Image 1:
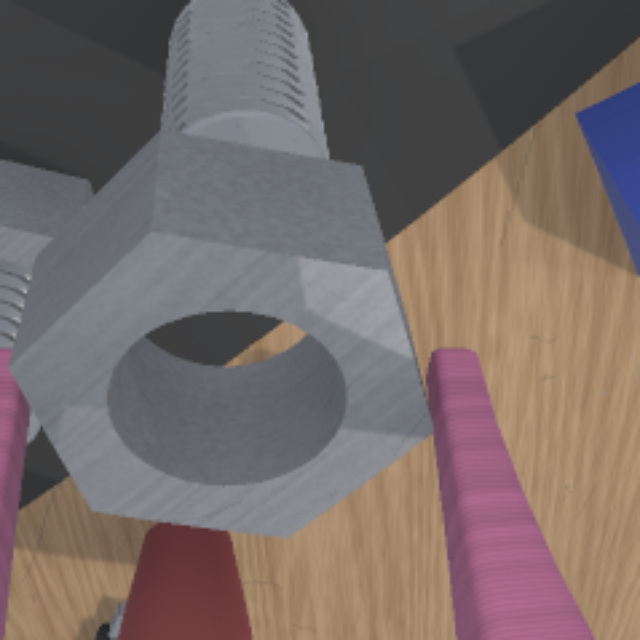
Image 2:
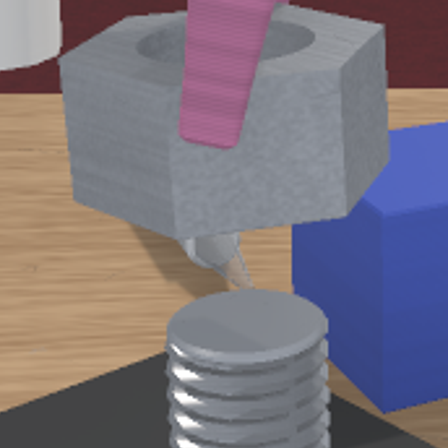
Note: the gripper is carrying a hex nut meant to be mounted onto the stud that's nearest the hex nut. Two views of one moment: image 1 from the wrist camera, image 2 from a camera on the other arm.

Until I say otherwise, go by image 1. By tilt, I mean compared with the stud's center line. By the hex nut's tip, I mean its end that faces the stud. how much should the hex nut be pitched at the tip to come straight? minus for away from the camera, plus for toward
+2°
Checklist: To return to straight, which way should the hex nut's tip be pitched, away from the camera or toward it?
The tip should be pitched 2° toward the camera.
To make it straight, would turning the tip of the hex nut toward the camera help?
Yes
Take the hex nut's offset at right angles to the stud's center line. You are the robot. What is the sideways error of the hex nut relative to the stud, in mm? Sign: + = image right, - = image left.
-2.7 mm
